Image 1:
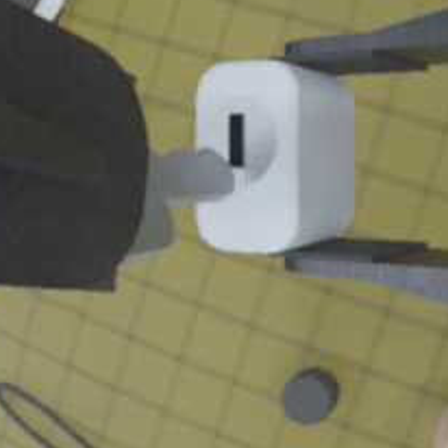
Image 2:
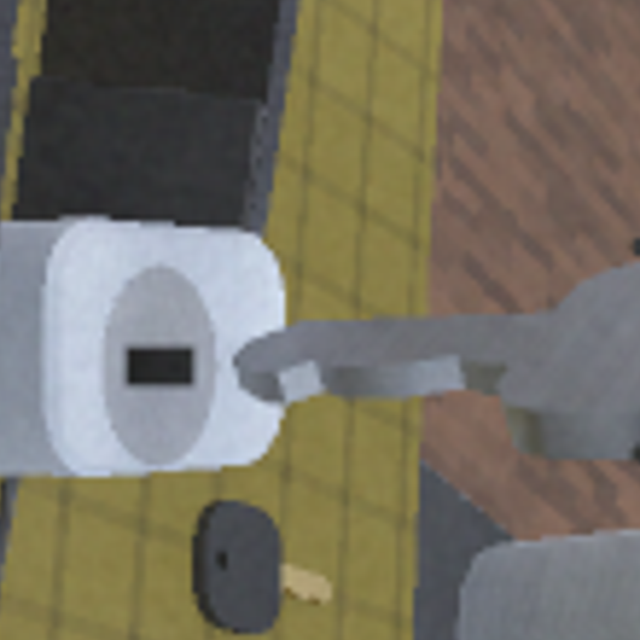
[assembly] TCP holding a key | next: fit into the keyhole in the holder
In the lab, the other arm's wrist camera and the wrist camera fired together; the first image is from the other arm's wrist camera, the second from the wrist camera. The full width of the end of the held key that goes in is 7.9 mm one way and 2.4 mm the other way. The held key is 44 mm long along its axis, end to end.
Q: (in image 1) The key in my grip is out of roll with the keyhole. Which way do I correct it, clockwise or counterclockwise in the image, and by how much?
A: Clockwise, by 28°.

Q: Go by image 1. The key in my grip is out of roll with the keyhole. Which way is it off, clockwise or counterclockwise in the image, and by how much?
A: Counterclockwise, by 28°.

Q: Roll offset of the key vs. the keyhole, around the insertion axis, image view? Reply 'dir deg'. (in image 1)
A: ccw 28

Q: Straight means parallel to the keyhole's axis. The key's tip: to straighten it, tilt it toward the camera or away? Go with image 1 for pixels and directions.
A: Toward, by 2°.

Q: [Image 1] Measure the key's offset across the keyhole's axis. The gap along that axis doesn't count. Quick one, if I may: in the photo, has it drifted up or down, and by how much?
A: Down, 4.7 mm

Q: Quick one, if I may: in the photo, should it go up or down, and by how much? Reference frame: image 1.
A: Up, 4.7 mm

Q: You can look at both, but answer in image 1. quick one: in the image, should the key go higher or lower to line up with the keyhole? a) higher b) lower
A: a

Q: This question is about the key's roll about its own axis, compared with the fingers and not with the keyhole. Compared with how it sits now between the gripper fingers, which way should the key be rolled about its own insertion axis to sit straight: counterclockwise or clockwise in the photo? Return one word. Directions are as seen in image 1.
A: clockwise

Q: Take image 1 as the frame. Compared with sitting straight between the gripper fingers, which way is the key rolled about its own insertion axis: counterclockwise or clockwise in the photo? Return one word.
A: counterclockwise

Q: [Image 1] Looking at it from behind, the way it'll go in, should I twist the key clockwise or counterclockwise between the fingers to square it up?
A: clockwise
